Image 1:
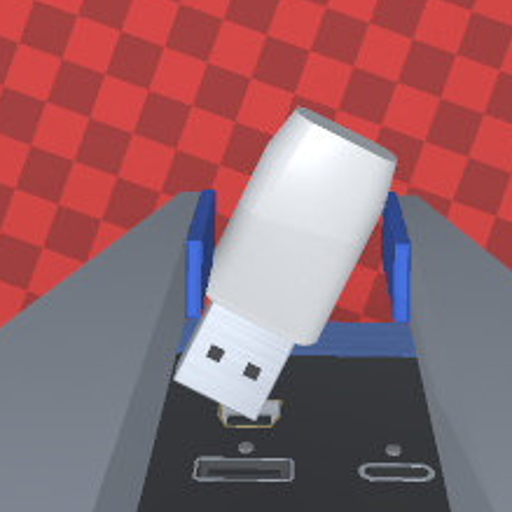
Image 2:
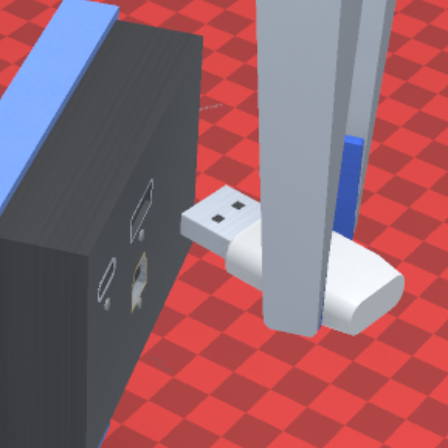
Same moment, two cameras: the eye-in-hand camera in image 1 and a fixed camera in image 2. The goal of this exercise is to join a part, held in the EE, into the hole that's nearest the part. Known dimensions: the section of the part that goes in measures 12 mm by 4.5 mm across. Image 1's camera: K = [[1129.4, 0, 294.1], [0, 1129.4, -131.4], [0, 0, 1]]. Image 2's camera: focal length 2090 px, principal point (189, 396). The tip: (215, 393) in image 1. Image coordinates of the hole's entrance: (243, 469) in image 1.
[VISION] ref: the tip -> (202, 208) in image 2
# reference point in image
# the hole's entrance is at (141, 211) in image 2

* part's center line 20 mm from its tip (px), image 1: (283, 258)
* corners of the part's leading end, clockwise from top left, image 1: (176, 365), (257, 405), (255, 422), (172, 380)
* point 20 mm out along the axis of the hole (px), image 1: (246, 317)
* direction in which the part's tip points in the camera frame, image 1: [-0.45, 0.89, 0.02]
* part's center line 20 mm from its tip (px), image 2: (291, 257)
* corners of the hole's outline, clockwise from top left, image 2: (151, 179), (151, 202), (130, 242), (131, 220)
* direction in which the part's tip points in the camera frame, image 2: [-0.75, -0.46, 0.48]
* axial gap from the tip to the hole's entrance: 10 mm
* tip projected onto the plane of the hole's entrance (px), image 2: (147, 197)
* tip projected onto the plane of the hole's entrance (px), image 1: (214, 469)

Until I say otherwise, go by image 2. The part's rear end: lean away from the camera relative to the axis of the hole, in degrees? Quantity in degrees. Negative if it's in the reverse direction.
-21

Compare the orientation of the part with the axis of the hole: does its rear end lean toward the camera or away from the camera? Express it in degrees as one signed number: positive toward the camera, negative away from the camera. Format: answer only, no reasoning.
+21

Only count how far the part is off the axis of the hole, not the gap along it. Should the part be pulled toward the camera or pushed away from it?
pulled

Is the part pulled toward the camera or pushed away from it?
pushed

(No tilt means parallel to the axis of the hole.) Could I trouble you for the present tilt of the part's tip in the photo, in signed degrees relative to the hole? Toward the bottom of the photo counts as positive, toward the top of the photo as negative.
-15°
